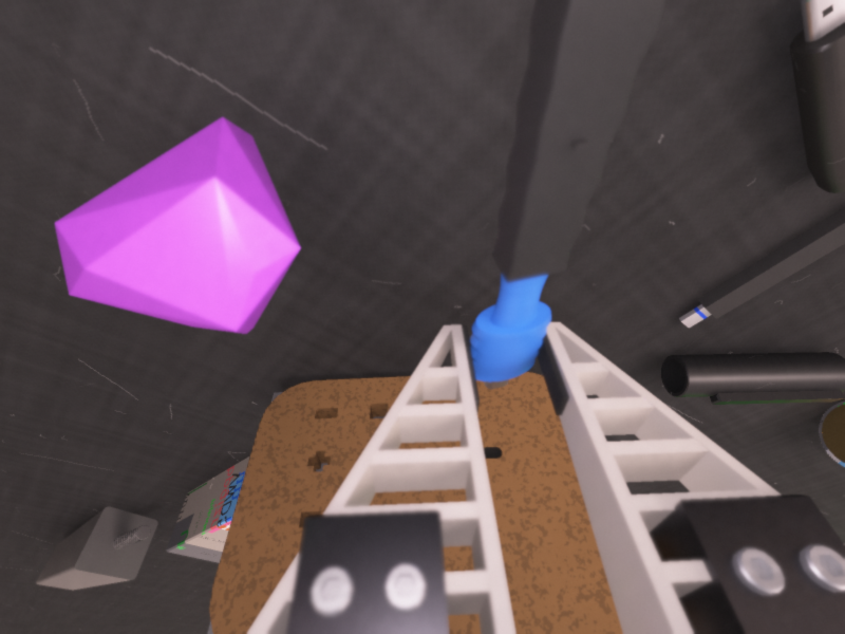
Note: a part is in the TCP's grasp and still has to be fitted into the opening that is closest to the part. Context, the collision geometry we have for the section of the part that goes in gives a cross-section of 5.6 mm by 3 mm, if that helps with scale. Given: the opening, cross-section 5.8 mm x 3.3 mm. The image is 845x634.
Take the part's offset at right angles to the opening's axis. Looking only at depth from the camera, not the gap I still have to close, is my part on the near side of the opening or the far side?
It's on the far side.
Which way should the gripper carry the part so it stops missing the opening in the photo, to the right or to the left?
It should carry it to the right.
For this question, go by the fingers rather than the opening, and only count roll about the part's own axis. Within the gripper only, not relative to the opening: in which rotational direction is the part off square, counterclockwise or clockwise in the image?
Counterclockwise
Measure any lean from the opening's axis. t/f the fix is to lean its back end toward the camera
false
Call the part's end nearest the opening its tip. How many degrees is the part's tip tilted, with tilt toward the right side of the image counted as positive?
-2.6°
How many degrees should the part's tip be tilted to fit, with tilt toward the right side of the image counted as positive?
2.6°
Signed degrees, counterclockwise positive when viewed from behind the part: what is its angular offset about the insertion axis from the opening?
+12.2
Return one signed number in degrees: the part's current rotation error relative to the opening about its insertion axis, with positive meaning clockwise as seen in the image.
-12.2
